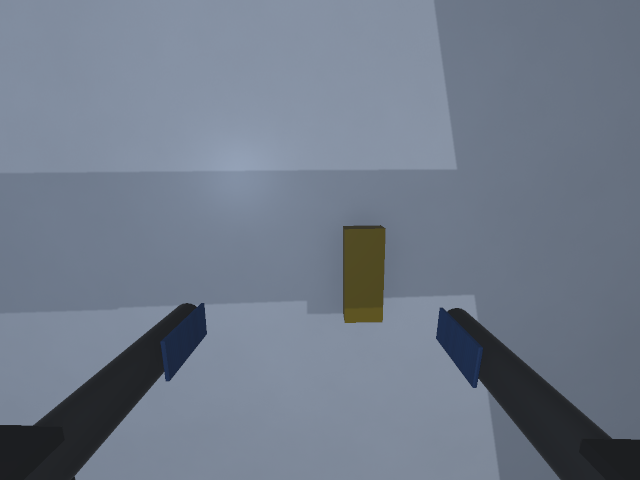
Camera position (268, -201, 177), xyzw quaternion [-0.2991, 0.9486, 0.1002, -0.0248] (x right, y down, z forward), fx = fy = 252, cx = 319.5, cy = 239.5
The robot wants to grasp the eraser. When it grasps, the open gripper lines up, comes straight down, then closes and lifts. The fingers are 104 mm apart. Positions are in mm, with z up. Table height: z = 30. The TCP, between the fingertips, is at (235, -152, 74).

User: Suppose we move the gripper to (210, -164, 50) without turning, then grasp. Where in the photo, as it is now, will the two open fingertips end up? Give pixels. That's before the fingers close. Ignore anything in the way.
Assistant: (275, 304) and (466, 308)

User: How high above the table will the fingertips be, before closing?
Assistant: 20 mm

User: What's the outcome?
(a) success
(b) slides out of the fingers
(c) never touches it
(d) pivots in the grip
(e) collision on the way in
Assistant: c
